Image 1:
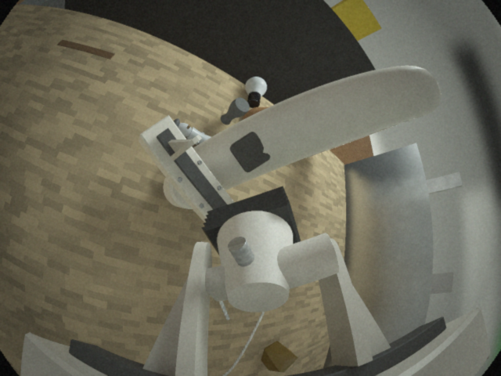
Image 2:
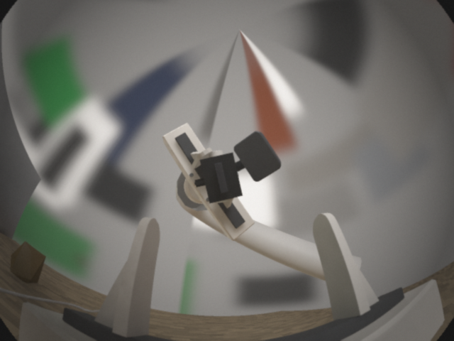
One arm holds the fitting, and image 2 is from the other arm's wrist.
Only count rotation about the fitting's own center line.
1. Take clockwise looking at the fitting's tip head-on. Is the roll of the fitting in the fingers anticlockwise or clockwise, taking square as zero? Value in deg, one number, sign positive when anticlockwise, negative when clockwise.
-21
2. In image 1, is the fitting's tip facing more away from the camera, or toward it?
Away
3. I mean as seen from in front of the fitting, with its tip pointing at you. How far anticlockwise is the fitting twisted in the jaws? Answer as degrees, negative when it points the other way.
-21
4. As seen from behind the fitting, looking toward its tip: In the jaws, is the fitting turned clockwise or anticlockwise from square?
Anticlockwise
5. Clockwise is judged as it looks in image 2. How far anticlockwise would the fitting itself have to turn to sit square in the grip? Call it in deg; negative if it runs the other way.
21
